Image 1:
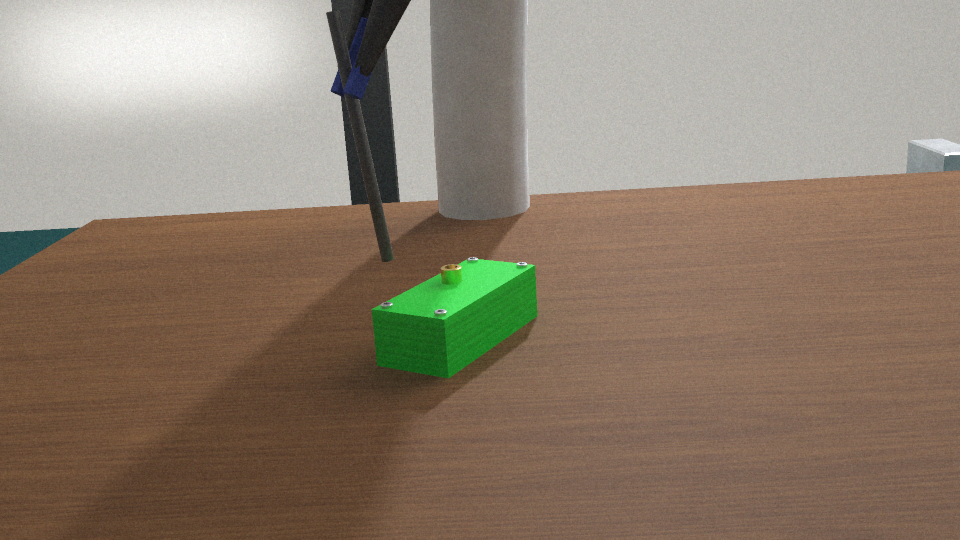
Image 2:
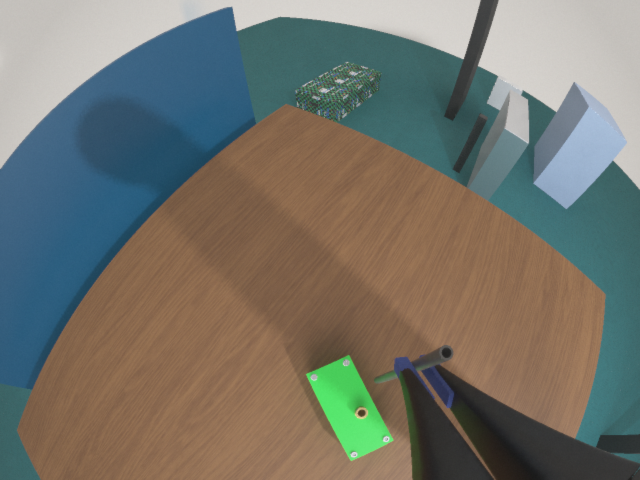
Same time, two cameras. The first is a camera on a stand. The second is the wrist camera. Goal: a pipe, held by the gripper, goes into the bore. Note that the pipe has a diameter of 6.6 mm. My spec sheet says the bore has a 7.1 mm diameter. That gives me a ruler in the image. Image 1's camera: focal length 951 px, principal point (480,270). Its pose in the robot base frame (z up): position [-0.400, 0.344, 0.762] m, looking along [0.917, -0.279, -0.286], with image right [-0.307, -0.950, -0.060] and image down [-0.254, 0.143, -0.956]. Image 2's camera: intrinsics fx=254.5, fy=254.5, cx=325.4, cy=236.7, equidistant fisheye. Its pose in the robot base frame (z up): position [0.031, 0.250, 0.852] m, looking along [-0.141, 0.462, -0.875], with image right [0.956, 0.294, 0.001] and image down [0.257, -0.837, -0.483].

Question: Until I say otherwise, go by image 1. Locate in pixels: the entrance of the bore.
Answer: (450,266)
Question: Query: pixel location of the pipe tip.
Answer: (387,259)
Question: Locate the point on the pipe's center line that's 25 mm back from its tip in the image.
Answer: (378,215)
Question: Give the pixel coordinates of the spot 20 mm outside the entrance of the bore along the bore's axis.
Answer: (448,230)
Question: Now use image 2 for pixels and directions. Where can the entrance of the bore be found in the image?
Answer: (361,413)
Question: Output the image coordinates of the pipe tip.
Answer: (377,380)
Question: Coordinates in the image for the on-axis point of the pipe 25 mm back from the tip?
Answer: (384,377)
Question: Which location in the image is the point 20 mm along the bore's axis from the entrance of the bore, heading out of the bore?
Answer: (365,417)
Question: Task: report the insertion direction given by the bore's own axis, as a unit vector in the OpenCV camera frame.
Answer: [0.00, 0.48, 0.88]
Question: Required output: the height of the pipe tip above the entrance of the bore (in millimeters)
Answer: 7.9 mm
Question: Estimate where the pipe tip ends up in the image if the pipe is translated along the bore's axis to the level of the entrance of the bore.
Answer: (376,379)
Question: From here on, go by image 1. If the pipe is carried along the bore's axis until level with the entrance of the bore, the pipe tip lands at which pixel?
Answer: (389,274)
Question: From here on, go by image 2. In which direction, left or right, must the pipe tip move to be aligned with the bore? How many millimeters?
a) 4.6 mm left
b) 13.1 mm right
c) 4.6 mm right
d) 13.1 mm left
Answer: d
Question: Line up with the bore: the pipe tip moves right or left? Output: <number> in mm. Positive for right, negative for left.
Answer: -13.1
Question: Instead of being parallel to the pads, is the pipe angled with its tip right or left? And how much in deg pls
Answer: left, 2°
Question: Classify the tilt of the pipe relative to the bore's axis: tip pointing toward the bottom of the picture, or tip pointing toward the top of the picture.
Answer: down
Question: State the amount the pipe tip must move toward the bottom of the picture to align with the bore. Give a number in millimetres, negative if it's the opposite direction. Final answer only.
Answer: 30.6
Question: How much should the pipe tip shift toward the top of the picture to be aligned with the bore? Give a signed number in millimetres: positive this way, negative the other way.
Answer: -30.6
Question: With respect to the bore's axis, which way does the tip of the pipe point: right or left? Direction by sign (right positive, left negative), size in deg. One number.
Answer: -2
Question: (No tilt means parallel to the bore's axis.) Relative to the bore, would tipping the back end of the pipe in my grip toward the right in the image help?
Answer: No
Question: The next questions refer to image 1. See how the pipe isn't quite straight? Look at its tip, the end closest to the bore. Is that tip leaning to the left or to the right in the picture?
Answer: Right
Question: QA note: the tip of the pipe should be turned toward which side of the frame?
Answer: Left
